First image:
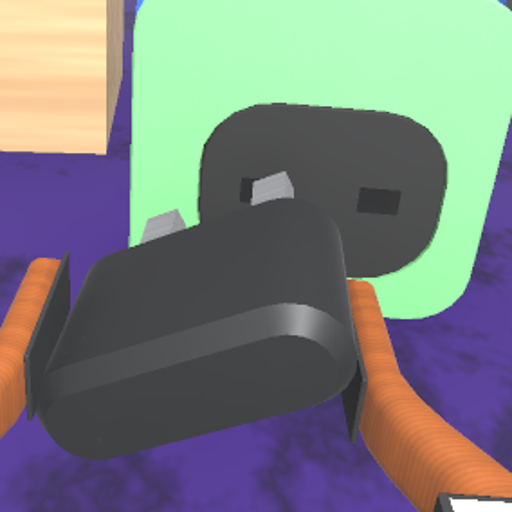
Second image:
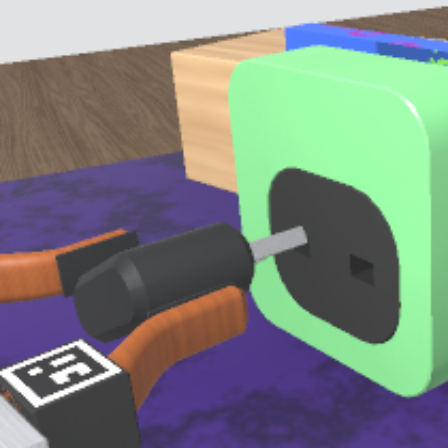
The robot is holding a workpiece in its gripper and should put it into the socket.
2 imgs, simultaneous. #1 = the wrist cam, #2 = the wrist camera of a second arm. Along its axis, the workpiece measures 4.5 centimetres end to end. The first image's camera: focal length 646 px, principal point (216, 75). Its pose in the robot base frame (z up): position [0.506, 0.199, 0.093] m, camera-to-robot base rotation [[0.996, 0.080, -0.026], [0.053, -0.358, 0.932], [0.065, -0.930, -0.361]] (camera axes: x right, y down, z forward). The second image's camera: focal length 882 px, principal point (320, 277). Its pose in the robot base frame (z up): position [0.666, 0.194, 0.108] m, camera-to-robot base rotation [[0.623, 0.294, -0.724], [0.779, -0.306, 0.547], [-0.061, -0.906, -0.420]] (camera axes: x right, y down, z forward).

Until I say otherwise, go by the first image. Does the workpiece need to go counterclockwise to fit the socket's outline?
No
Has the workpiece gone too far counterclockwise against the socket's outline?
Yes
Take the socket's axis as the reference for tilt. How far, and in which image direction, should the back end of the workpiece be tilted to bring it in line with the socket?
2° to the right
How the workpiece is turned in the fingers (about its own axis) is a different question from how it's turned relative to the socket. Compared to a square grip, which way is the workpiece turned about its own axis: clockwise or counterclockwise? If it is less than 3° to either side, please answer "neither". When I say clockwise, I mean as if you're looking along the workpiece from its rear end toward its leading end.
Counterclockwise
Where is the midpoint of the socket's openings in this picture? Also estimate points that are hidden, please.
(319, 196)
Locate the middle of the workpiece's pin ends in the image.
(219, 202)
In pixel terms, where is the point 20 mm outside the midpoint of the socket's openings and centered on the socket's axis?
(331, 264)
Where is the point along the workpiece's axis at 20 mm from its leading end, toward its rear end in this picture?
(207, 270)
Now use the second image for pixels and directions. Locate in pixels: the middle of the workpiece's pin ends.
(278, 245)
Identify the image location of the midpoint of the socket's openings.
(329, 255)
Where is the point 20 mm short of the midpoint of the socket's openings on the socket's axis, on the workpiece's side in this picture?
(255, 283)
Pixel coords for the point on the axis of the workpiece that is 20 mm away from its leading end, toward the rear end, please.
(205, 269)
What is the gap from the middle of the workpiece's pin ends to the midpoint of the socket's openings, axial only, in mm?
1 mm
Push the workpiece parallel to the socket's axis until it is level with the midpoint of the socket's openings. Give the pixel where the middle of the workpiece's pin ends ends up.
(280, 244)
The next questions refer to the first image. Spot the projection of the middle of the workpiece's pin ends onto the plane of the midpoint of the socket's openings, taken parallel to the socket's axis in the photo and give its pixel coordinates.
(219, 200)
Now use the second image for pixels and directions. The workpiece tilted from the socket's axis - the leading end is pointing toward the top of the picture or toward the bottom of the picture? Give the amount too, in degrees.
Down, 1°
